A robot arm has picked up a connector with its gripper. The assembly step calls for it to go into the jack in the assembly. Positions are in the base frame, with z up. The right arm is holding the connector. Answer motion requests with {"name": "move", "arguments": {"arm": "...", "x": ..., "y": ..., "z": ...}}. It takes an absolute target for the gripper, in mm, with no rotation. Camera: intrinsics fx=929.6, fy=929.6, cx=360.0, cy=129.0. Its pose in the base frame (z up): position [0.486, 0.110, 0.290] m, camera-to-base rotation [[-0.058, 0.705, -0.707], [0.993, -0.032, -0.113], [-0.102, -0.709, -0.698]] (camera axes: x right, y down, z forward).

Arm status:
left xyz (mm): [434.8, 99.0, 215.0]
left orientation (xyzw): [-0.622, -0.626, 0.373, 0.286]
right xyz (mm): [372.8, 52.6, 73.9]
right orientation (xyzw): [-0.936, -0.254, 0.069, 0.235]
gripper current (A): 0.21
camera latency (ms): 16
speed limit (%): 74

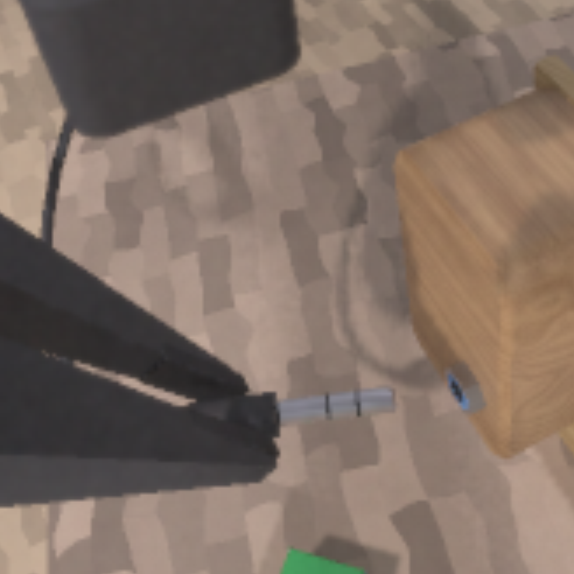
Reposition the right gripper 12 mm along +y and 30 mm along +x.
{"name": "move", "arguments": {"arm": "right", "x": 402.8, "y": 64.6, "z": 73.9}}
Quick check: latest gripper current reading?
0.21 A
